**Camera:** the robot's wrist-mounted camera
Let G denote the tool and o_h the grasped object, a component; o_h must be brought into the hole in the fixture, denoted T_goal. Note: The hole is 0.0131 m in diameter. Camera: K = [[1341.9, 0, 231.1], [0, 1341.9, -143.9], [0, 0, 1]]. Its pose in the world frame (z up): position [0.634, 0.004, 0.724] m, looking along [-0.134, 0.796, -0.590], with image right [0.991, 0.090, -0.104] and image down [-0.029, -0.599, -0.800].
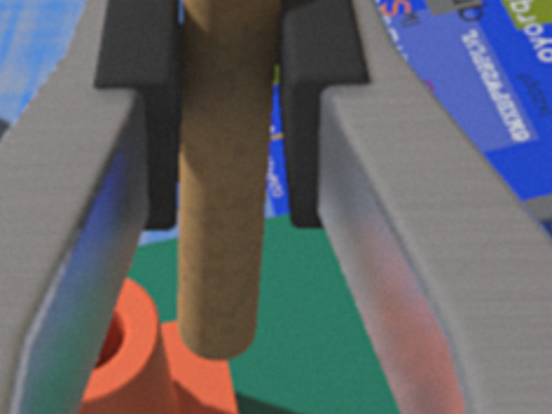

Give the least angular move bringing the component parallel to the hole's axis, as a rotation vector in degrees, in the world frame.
[-1, -8, 0]

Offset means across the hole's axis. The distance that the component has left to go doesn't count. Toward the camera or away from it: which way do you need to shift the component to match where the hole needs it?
Away

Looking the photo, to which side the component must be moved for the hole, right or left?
Left

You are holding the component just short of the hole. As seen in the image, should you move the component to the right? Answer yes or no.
No

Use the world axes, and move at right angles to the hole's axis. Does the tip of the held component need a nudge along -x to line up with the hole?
yes

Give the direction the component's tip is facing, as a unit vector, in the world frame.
[-0.14, 0.01, -0.99]

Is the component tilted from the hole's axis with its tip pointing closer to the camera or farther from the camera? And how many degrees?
farther, 3°

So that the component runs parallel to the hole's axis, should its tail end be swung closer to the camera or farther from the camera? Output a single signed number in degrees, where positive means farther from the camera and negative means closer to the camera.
+3

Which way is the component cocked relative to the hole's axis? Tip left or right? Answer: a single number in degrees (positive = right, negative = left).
-7

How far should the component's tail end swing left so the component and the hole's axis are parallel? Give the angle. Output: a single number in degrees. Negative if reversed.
+7
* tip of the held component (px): (217, 325)
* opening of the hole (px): (85, 333)
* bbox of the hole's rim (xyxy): [45, 298, 124, 369]
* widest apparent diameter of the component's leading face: 79 px
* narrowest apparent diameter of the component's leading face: 69 px
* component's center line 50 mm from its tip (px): (226, 113)
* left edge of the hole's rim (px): (45, 344)
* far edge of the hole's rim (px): (78, 300)
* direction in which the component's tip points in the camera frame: [-0.03, 0.79, 0.61]
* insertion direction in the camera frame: [0.10, 0.80, 0.59]
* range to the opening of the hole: 23.2 cm
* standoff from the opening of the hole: 2.6 mm
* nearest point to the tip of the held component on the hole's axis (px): (82, 323)
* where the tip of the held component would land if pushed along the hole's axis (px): (219, 335)
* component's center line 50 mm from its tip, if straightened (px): (177, 108)
